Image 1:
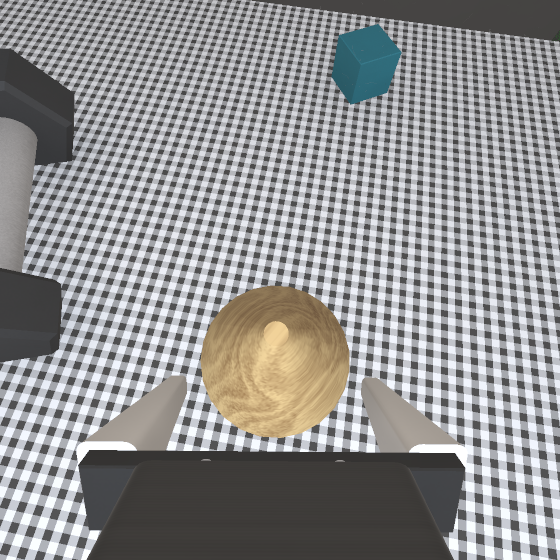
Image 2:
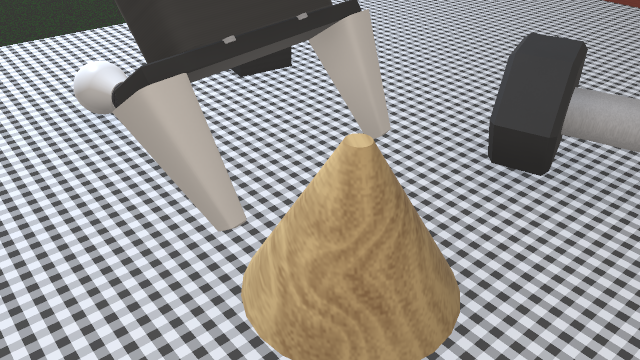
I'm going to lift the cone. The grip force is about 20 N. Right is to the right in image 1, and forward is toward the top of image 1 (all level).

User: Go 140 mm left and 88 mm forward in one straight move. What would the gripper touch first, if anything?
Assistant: The cone
